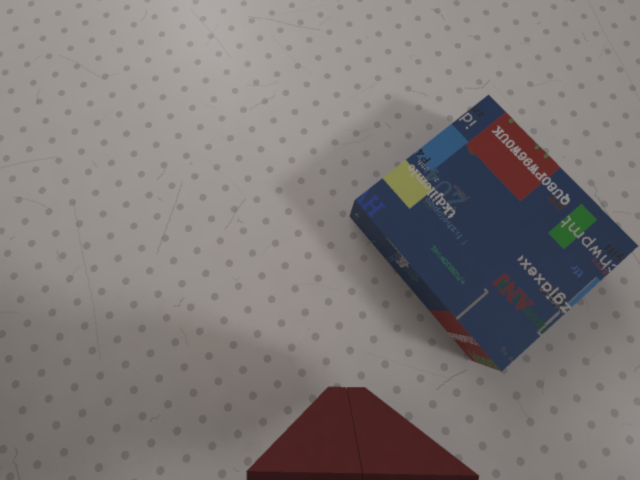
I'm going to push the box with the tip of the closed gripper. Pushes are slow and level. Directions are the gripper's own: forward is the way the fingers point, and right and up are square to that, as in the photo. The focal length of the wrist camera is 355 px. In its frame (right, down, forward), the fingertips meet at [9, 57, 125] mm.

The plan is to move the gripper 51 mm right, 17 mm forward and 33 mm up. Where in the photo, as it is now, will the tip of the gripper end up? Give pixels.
[483, 300]

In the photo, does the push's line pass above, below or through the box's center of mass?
Below it

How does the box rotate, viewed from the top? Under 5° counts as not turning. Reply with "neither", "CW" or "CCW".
CCW
